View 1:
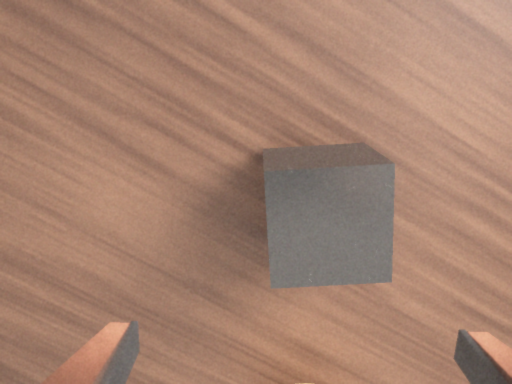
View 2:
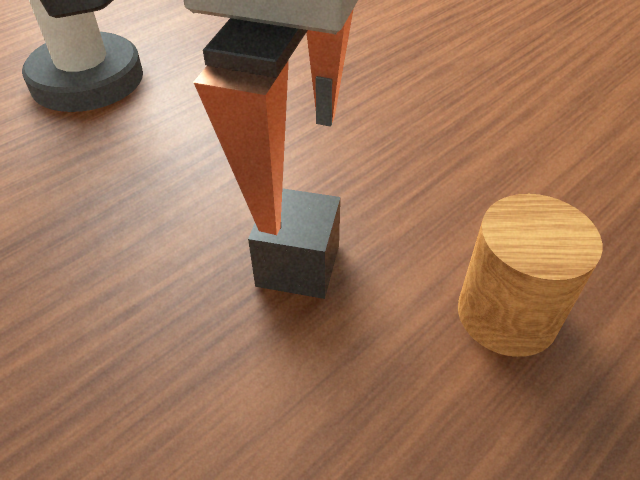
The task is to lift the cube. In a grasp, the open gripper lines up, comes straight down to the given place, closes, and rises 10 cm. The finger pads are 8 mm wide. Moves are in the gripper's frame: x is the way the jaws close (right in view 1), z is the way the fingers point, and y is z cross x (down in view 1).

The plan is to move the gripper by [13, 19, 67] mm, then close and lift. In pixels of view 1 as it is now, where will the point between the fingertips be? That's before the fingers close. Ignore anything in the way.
[314, 277]

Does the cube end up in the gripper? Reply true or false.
false
